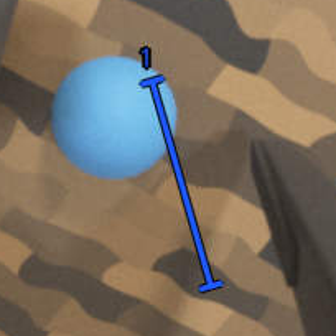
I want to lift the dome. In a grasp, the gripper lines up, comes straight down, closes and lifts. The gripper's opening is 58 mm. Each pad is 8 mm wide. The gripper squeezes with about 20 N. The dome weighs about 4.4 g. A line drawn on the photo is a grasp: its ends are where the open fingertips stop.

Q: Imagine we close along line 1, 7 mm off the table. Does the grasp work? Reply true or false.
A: false
